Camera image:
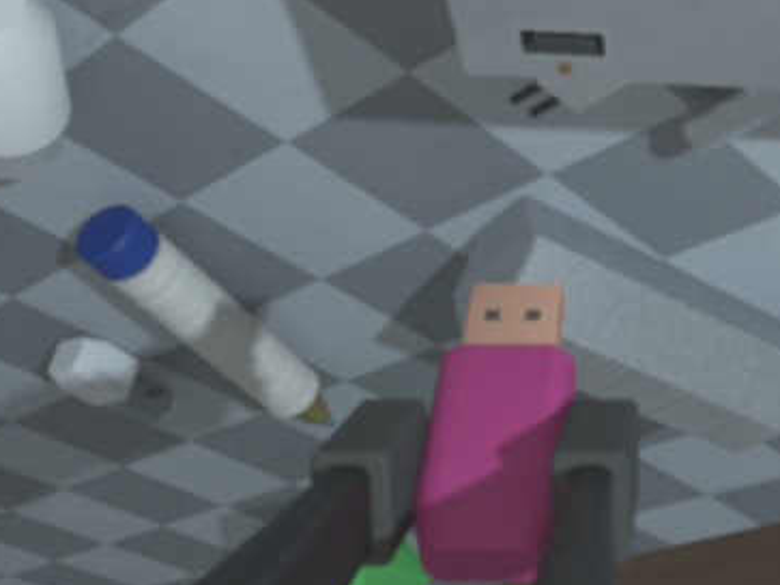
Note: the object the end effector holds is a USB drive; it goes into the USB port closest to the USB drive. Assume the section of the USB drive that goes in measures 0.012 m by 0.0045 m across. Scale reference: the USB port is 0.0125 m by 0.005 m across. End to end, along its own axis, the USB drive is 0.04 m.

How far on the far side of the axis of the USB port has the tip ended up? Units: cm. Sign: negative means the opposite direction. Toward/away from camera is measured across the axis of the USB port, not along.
0.65

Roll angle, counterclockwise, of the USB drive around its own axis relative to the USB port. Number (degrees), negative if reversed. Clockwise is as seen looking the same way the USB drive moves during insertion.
0.6

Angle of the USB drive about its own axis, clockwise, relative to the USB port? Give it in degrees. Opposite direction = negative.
-0.6

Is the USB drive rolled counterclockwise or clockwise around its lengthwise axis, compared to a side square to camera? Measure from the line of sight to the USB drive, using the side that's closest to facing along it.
Counterclockwise

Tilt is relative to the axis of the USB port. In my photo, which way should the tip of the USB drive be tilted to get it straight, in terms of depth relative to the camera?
Toward the camera

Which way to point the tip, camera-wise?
Toward the camera.

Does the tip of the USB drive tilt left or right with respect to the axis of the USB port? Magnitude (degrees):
Left, 1.3 degrees

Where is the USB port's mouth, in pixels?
(562, 43)

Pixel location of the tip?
(519, 293)

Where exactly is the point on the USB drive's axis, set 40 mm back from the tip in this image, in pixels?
(482, 563)

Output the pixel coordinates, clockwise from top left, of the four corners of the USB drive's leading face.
(472, 282), (562, 282), (565, 304), (476, 304)

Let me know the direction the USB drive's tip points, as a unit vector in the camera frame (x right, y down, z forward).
[0.00, -0.73, 0.69]

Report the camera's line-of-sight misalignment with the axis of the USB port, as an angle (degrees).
48.0 degrees

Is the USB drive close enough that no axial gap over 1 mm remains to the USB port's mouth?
No

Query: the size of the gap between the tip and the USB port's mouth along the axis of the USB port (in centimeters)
3.97 cm

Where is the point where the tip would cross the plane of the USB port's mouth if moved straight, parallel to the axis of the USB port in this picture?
(556, 71)

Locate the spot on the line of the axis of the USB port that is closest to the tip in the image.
(524, 268)
